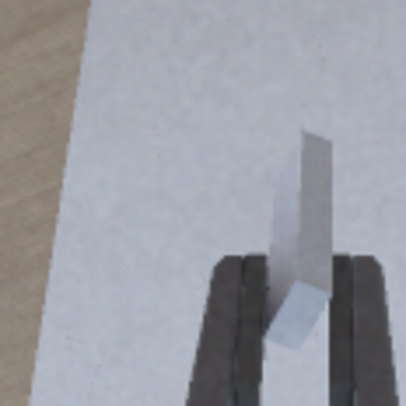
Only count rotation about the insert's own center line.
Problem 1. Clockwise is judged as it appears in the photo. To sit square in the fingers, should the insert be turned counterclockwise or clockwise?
Counterclockwise
